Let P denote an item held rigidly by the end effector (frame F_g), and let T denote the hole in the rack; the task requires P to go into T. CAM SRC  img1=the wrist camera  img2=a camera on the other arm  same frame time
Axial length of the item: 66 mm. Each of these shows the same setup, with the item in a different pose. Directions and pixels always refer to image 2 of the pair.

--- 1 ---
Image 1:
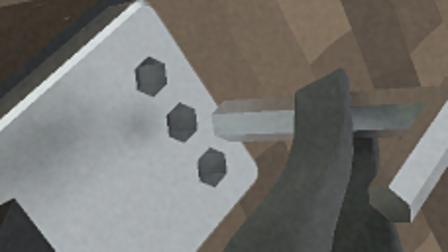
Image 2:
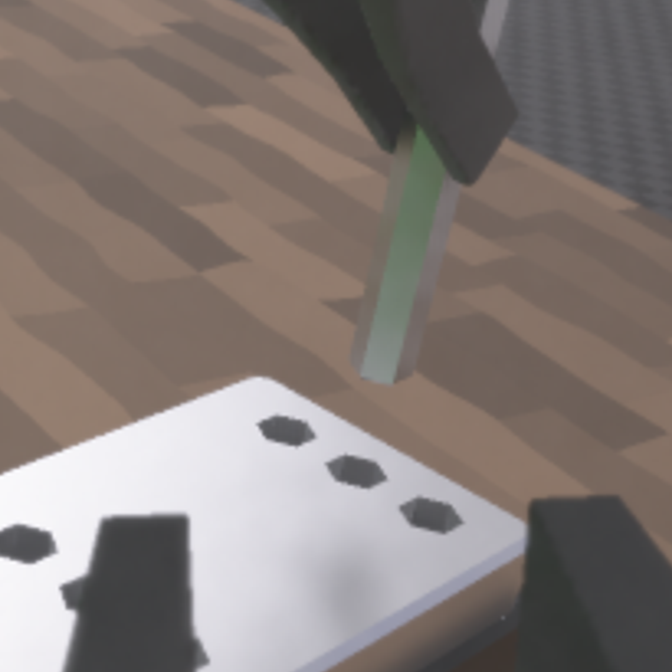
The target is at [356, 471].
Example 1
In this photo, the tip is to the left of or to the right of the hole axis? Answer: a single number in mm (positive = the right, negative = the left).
0.0
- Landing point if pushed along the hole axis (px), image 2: [356, 471]

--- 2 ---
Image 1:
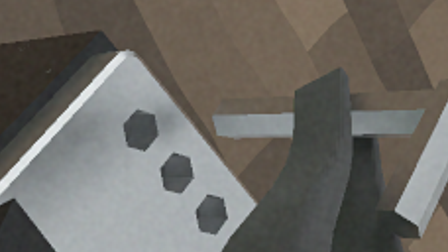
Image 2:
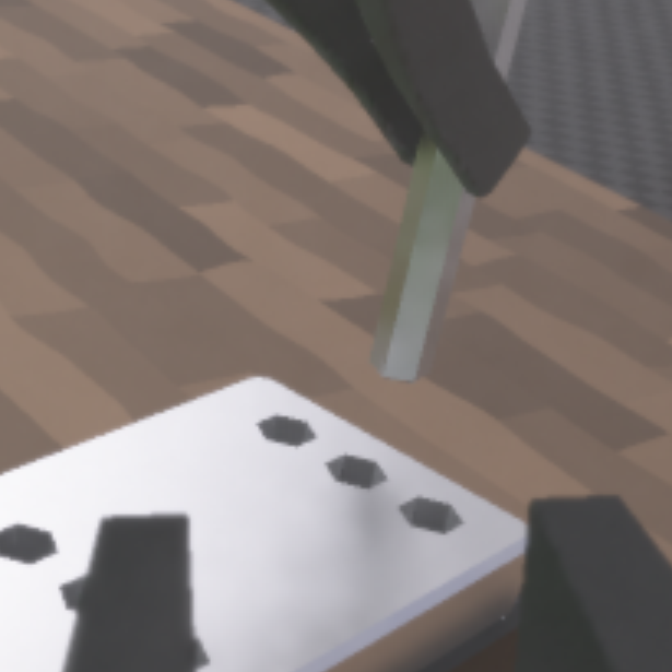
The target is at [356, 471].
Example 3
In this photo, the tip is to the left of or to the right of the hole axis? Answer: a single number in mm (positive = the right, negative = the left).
2.4
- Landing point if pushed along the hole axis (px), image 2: [383, 434]

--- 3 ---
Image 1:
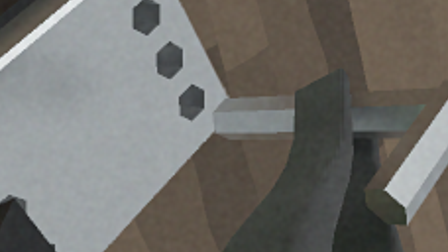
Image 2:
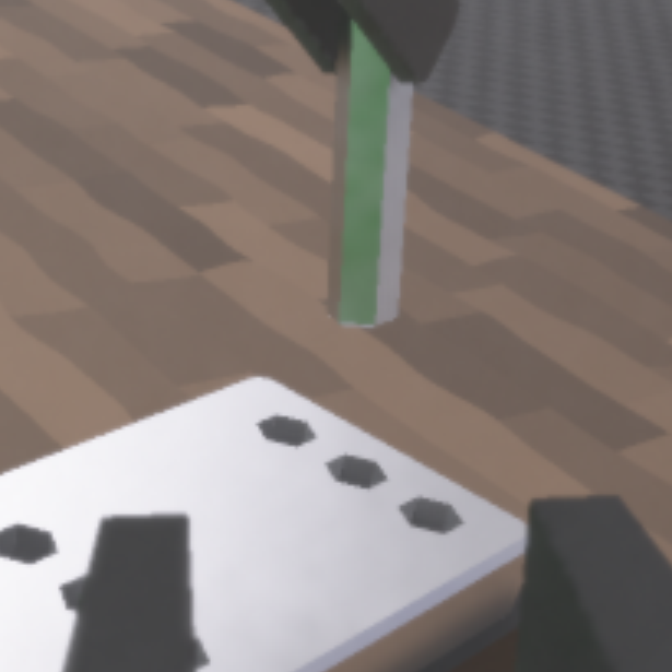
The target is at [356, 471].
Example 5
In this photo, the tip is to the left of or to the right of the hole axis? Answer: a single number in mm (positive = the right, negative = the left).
-3.6
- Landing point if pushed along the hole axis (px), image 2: [319, 506]
